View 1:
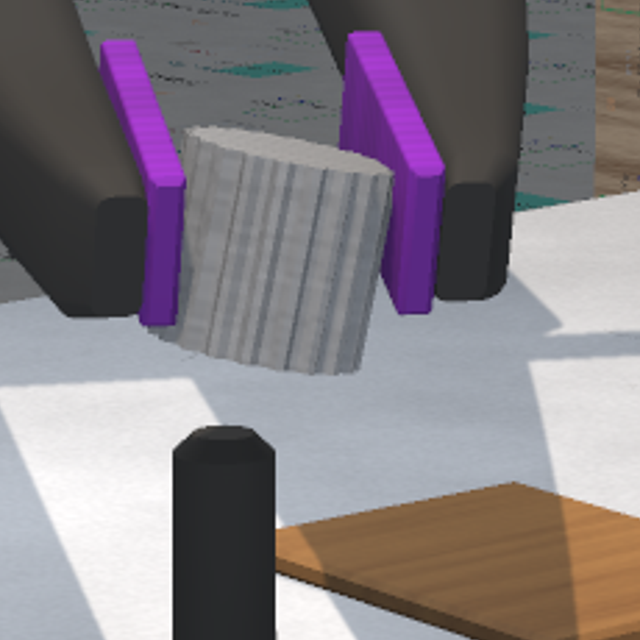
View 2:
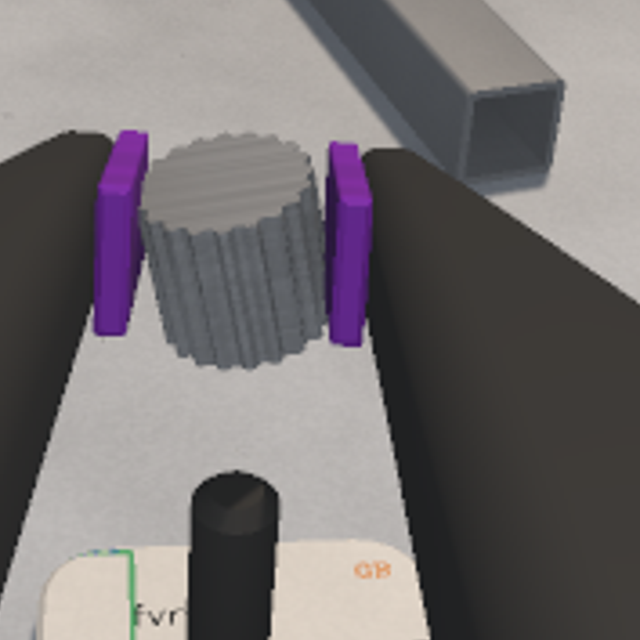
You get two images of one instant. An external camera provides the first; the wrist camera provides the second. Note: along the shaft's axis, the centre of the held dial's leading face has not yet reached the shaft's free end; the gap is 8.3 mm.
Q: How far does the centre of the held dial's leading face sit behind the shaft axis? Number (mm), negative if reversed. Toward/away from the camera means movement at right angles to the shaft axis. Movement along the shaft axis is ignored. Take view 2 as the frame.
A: 11.7
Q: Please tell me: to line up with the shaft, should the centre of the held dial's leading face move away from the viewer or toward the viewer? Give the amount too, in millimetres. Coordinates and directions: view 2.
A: 11.7 mm toward
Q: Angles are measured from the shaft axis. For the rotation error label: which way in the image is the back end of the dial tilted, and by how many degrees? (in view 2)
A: Left, 12°
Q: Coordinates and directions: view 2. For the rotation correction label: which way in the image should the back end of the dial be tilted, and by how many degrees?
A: Right, 12°
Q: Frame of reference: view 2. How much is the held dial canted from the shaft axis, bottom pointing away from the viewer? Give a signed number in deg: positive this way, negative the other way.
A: 1
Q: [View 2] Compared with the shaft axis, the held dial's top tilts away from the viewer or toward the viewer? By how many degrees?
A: 1° toward
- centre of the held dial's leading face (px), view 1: [252, 348]
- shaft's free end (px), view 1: [223, 432]
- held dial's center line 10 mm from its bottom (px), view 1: [282, 198]
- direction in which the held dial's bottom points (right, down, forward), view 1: [-0.19, 0.98, 0.07]
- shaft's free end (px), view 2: [236, 489]
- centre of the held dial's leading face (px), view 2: [249, 314]
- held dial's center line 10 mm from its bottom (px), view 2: [230, 214]
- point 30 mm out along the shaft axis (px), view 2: [255, 166]
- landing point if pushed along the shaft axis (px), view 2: [245, 393]
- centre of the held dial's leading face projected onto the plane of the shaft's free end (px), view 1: [253, 473]
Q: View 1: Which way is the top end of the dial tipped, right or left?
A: It's tipped right.
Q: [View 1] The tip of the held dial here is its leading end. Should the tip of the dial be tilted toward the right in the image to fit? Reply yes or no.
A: yes
